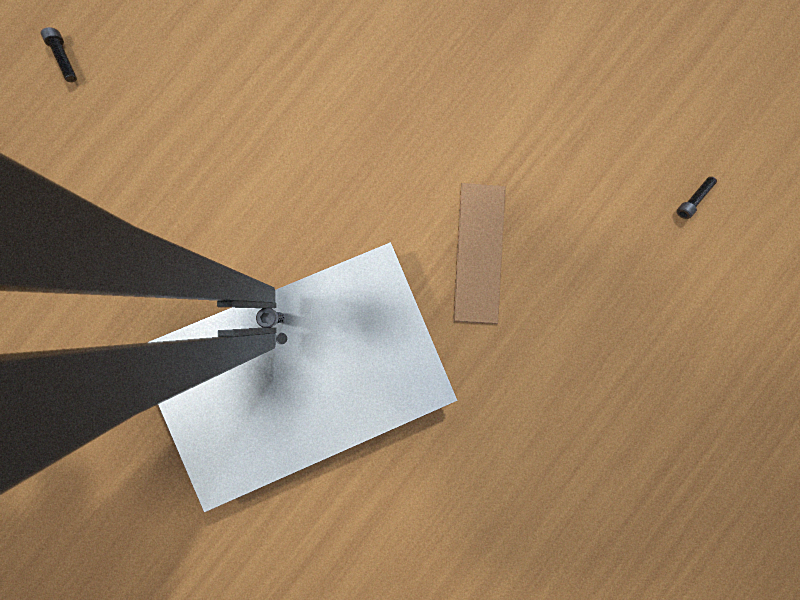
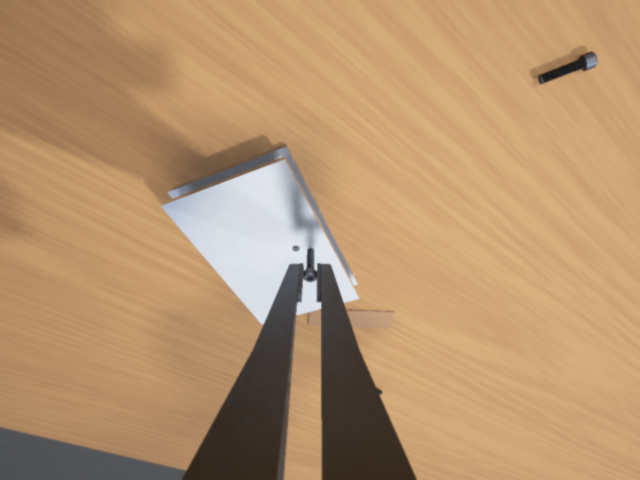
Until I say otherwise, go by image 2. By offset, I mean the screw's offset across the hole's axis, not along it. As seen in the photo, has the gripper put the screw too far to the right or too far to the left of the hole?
It has put it too far to the right.

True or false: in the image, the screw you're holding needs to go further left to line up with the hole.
True

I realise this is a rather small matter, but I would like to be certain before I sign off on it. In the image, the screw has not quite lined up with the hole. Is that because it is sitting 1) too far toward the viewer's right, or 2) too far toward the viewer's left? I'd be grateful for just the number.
1

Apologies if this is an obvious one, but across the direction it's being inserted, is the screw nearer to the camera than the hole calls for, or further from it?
nearer
